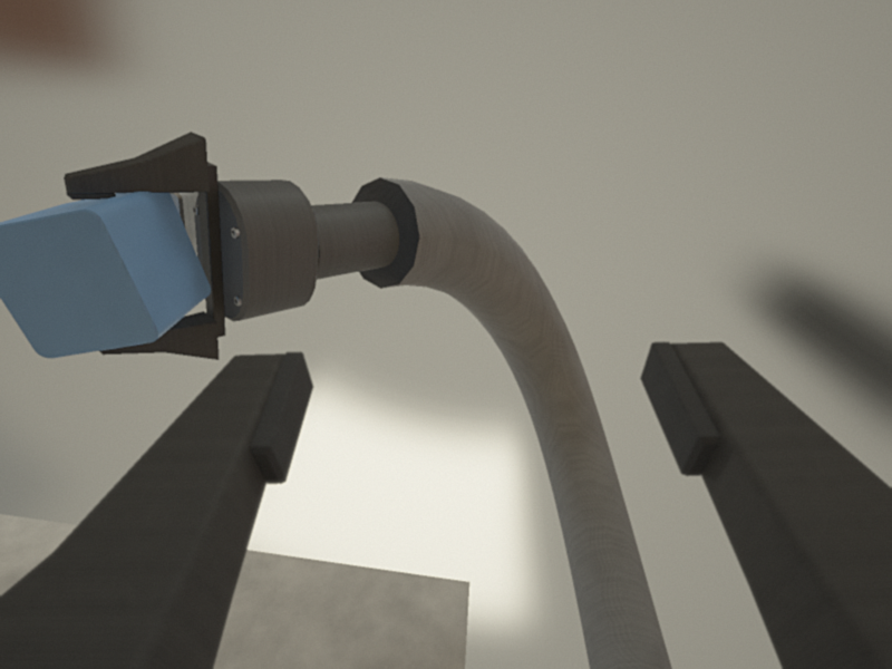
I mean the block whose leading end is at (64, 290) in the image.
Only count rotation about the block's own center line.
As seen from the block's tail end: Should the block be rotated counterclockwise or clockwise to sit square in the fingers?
Counterclockwise
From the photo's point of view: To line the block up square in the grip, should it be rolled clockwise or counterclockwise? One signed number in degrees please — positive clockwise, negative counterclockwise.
19
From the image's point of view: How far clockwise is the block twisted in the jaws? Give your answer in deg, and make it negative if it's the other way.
-19
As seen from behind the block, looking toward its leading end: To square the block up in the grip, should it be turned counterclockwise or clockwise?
Counterclockwise
